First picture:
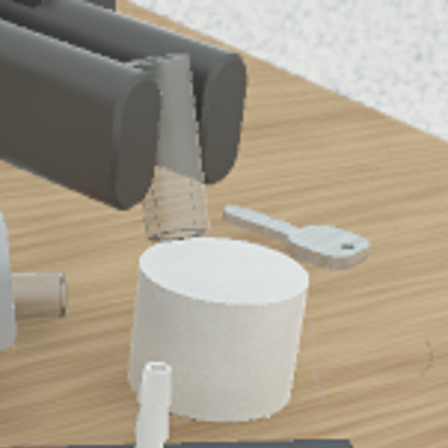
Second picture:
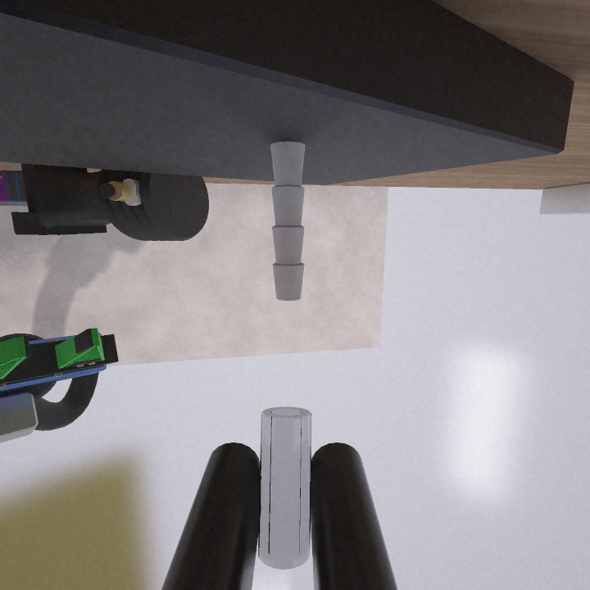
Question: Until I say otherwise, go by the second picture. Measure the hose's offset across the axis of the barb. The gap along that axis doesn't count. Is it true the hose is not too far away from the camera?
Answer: No
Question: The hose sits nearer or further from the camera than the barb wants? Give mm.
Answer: Further, 1 mm.
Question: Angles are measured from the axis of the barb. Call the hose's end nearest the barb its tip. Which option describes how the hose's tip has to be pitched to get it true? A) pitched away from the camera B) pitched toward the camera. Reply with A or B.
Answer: B
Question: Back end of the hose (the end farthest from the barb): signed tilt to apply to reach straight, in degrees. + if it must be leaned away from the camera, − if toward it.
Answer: 17°
